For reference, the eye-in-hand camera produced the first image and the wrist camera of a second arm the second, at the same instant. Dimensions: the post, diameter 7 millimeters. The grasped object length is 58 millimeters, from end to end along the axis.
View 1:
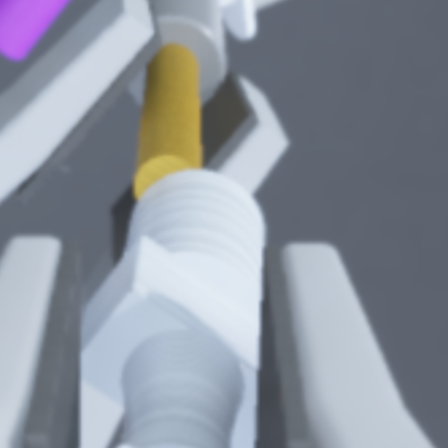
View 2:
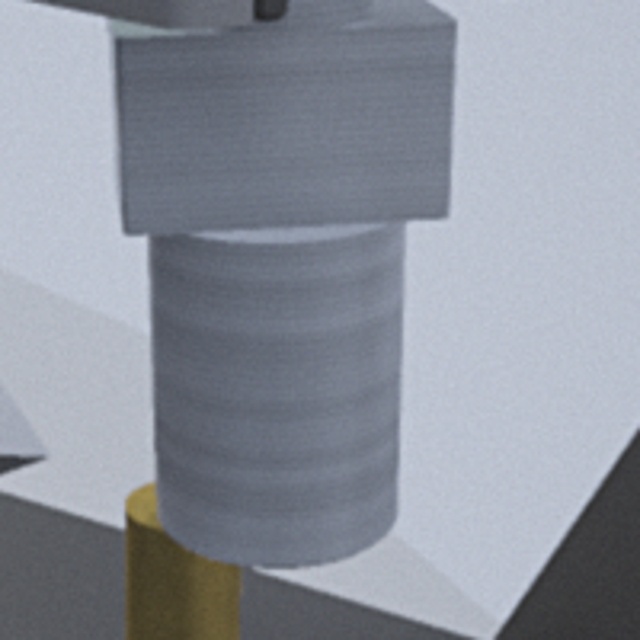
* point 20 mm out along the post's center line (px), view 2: (188, 170)
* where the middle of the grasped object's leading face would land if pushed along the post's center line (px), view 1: (196, 228)
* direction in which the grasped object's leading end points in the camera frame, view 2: [0.03, 0.93, 0.36]
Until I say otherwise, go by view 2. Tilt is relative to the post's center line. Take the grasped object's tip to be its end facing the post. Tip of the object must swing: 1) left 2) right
1
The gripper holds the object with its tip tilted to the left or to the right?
The tip is tilted to the right.
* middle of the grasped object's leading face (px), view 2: (276, 510)
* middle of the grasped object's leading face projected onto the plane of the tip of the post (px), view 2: (276, 517)
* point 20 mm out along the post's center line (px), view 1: (164, 281)
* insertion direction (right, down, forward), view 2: [-0.01, 0.94, 0.33]
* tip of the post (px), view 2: (183, 504)
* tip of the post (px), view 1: (168, 187)
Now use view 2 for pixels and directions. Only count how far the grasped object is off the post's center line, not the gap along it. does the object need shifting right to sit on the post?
no
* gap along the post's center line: 0.0005 m
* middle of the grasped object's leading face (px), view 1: (196, 230)
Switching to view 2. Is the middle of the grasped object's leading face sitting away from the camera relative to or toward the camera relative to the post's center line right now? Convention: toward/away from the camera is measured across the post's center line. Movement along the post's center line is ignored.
toward
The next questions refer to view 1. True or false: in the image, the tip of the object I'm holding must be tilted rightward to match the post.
False
